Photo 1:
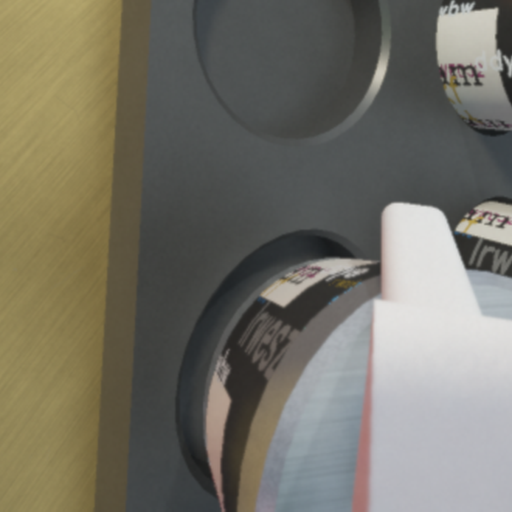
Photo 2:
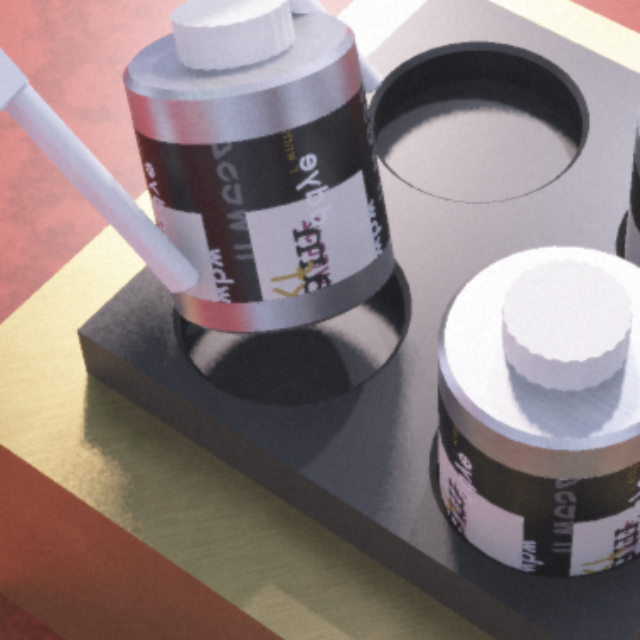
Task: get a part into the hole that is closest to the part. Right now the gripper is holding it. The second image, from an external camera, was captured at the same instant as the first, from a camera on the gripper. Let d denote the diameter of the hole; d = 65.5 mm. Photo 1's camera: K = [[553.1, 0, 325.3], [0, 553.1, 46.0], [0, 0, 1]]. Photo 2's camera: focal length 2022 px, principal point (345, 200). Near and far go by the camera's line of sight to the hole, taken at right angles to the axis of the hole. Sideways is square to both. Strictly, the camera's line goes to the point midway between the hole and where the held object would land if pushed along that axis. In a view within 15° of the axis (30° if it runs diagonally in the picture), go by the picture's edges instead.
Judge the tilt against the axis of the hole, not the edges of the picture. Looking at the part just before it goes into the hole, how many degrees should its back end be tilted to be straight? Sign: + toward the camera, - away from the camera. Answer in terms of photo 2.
+26°
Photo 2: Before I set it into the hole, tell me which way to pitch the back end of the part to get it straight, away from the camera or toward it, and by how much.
Toward the camera by 26°
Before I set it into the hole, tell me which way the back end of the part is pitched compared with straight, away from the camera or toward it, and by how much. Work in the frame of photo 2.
Away from the camera by 26°
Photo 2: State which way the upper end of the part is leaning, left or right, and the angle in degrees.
Left, 5 degrees
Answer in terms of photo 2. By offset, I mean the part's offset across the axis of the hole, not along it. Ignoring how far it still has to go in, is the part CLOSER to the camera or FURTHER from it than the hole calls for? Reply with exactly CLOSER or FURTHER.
CLOSER
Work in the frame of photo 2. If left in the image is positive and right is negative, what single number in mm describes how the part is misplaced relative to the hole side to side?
+1 mm
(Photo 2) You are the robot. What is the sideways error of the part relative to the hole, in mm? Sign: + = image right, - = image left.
-1 mm
